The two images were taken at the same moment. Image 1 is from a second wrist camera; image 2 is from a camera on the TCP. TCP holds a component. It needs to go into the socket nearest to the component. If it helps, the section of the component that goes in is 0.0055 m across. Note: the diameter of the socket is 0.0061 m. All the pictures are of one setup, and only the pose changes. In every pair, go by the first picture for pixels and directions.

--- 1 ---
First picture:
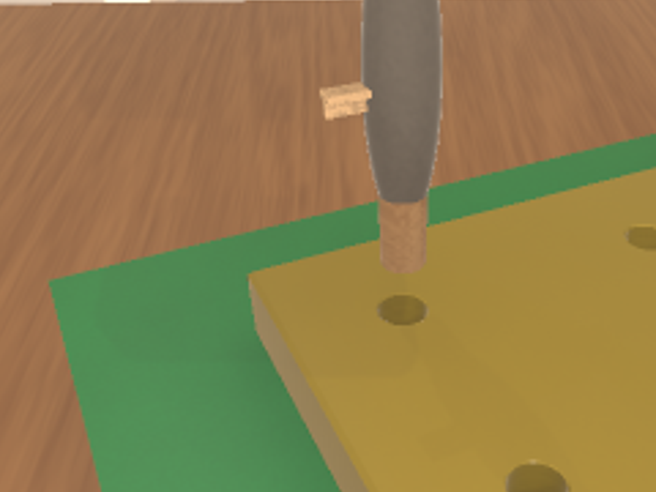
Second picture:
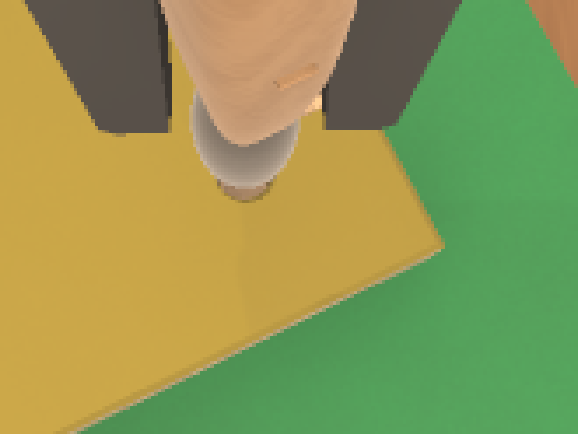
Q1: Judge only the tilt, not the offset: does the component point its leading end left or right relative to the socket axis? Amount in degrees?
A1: Right, 1 degree

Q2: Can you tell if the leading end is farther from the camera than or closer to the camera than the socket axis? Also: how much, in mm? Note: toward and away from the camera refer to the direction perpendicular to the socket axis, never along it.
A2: Farther, 1.3 mm

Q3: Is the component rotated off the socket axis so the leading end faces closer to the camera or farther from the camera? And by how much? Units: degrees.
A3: Closer, 2 degrees

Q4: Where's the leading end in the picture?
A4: (403, 261)

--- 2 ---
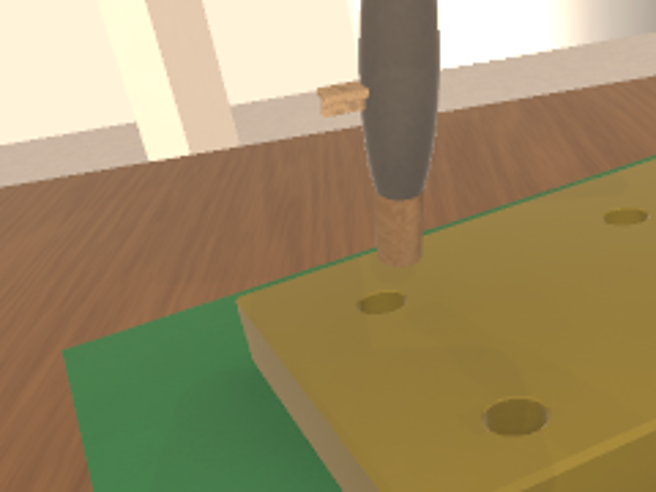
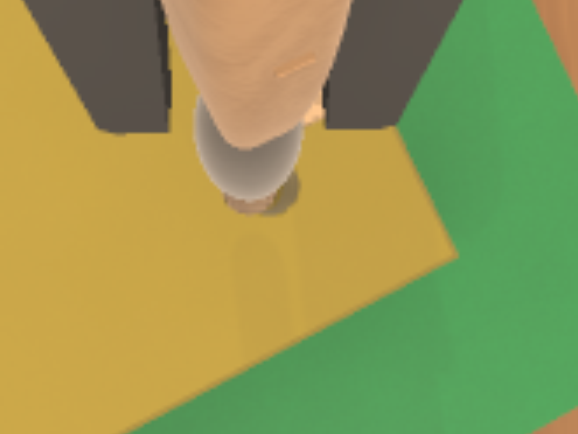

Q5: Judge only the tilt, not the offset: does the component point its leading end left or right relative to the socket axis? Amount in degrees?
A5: Left, 8 degrees

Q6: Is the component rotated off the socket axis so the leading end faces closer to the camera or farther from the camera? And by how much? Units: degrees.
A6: Farther, 12 degrees

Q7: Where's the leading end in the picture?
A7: (399, 255)

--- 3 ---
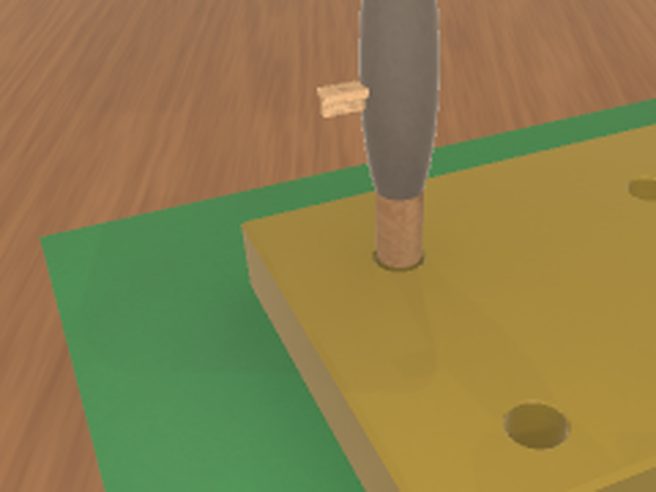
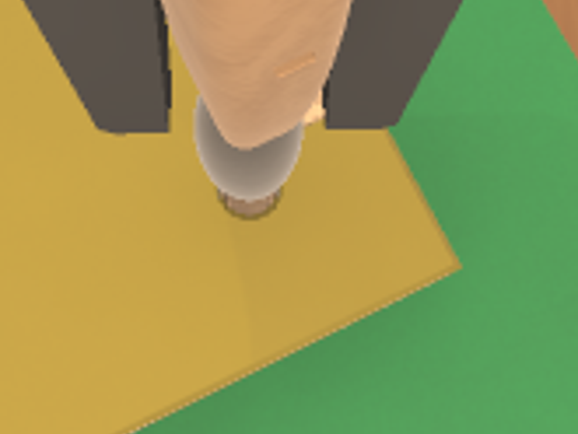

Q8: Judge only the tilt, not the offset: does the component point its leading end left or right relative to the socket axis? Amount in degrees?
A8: 0 degrees

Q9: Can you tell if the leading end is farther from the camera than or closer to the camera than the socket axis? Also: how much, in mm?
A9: 0.0 mm

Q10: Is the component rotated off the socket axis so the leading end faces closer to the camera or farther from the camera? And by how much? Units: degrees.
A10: 0 degrees

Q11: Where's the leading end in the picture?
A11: (399, 255)

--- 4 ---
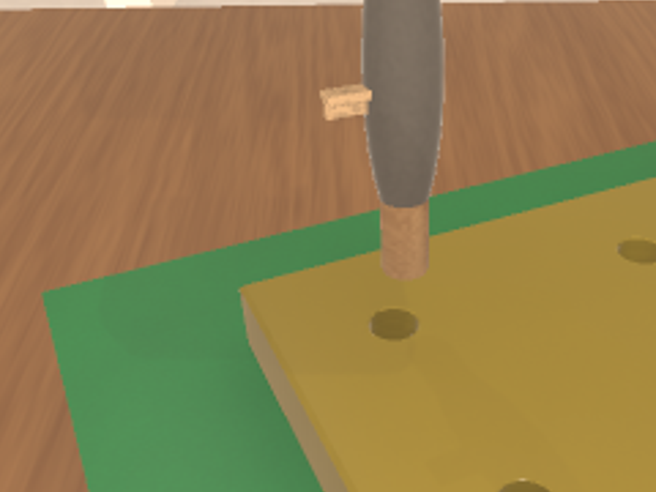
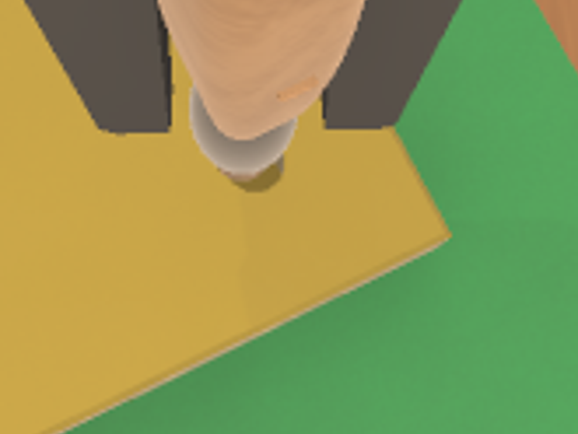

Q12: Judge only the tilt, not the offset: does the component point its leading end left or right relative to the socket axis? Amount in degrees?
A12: Right, 1 degree

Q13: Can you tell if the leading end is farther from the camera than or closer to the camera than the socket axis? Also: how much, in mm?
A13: Farther, 0.7 mm

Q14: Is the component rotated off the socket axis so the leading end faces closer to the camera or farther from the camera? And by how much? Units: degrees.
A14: Closer, 5 degrees

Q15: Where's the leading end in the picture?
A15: (405, 268)
